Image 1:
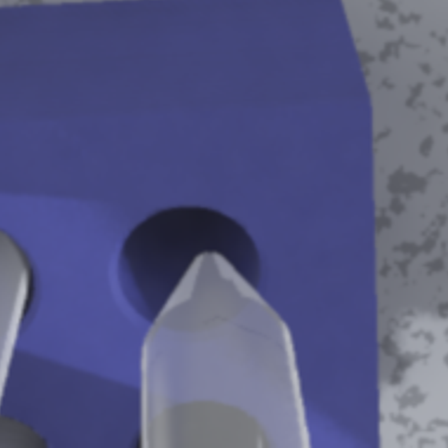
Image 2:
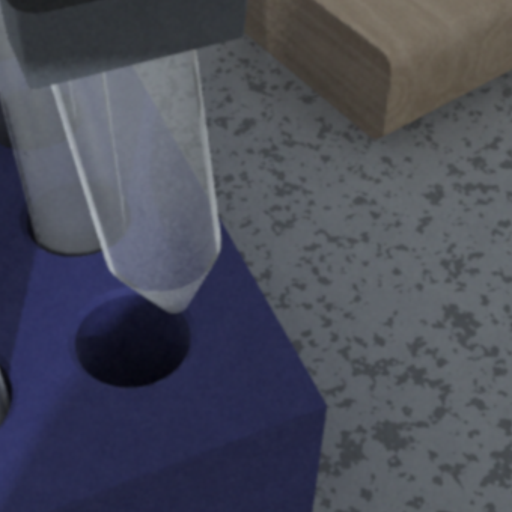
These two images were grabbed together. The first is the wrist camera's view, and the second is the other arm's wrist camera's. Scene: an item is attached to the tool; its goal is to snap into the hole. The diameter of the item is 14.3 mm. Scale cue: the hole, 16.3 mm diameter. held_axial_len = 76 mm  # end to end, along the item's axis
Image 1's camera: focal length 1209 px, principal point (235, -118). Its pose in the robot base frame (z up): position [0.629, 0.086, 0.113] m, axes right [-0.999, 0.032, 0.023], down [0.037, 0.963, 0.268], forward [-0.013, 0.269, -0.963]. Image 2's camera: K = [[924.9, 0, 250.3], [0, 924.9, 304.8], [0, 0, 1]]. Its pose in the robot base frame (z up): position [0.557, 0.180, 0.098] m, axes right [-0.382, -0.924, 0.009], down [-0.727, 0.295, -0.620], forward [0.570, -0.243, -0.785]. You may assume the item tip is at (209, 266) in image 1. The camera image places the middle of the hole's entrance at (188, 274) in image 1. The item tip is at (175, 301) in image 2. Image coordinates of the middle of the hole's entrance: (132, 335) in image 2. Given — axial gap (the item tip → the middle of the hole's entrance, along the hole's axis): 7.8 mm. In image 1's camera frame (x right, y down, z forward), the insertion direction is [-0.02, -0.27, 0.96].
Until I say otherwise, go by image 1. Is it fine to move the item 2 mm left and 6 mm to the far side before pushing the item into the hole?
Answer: No. Tilt the item's rear end 3° left and 5° to the near side, pivoting on its tip. Then make that move, and guide it straight in.
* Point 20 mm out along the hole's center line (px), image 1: (185, 394)
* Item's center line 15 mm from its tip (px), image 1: (218, 370)
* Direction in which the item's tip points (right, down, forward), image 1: [-0.08, -0.35, 0.93]
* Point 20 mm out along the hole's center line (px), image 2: (117, 239)
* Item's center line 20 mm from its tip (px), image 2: (154, 206)
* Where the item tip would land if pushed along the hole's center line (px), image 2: (178, 336)
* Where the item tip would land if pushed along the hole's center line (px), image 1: (209, 226)
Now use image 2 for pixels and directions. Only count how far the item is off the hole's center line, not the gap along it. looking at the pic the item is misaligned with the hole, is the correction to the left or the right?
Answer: to the left
